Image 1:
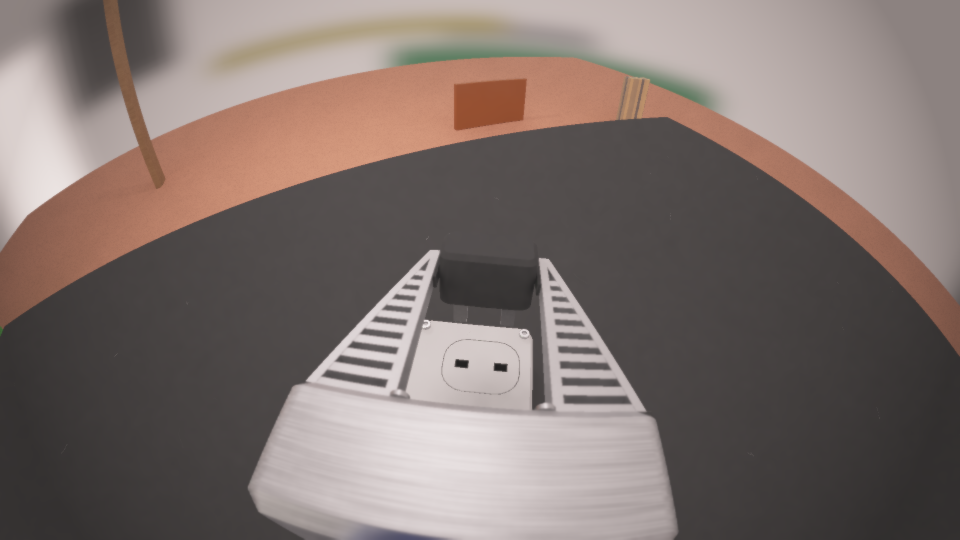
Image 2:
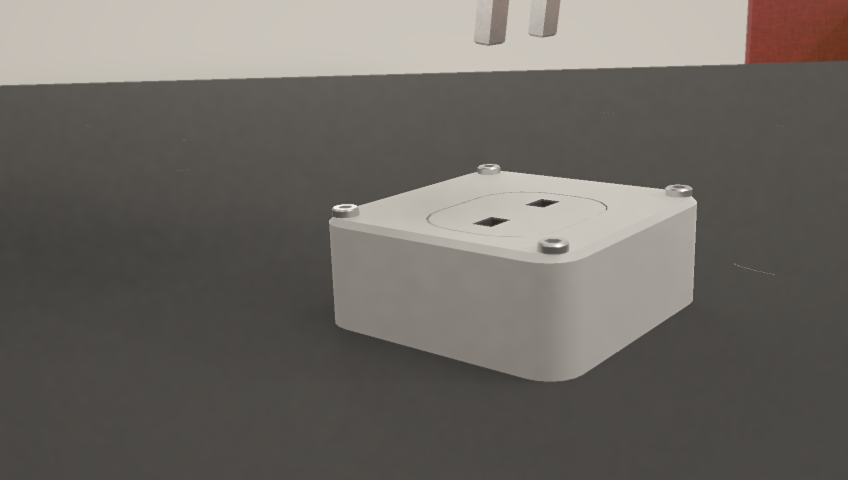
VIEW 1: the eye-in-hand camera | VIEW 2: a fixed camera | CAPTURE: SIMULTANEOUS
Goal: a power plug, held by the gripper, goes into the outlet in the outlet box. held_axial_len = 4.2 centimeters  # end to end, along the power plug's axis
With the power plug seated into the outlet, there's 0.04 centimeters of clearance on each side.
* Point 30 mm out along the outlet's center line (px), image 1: [483, 334]
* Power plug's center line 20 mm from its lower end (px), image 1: [486, 288]
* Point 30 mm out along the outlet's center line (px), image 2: [516, 85]
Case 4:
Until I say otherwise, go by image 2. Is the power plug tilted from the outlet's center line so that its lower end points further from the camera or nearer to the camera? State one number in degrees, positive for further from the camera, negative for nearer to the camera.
+5
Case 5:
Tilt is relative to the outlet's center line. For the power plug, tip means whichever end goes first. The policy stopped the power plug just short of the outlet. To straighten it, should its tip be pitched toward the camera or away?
Its tip should be pitched toward the camera.
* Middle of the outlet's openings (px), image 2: [517, 212]
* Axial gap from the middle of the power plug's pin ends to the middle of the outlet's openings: 40.3 mm
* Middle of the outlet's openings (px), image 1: [481, 365]
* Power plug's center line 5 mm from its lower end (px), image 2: [519, 17]
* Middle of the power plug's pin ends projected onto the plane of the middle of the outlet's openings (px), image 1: [480, 365]
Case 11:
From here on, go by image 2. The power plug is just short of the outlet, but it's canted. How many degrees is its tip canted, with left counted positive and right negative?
+7°
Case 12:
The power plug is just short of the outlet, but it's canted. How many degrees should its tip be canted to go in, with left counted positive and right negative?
-7°
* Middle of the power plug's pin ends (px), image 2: [516, 39]
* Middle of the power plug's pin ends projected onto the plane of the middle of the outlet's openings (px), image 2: [518, 212]
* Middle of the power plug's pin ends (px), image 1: [483, 321]
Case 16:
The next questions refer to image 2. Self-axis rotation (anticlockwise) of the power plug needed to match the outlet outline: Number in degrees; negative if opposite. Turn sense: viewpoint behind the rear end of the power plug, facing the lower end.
-1
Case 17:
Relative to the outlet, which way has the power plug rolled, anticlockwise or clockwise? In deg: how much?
1° anticlockwise
